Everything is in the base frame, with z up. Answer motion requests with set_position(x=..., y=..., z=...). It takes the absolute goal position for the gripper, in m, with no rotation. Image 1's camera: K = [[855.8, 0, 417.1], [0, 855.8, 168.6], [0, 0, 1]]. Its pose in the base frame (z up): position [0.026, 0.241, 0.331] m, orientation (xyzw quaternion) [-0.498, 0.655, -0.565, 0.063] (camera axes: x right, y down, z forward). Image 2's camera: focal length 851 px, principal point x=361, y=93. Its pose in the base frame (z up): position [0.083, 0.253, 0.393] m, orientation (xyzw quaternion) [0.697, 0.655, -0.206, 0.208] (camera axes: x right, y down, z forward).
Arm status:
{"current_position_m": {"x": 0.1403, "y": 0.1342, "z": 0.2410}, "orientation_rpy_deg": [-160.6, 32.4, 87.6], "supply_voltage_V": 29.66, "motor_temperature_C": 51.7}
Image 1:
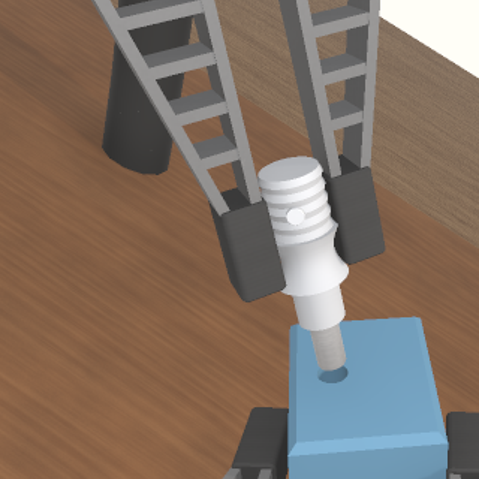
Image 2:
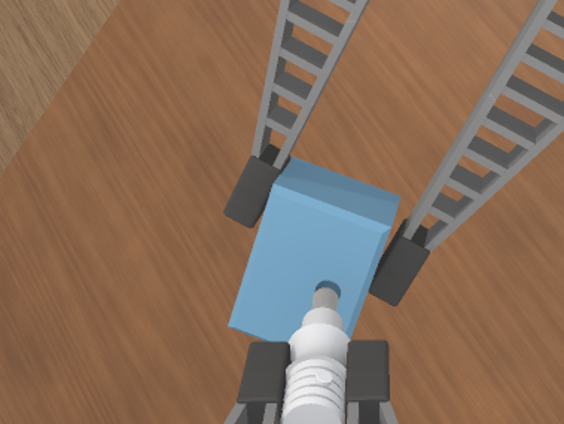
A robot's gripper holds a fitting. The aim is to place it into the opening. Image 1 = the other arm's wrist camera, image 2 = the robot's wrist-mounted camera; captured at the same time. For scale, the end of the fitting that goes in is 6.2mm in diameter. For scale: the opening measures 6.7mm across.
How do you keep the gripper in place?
set_position(x=0.1403, y=0.1342, z=0.2410)
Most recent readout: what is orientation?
[-160.6, 32.4, 87.6]
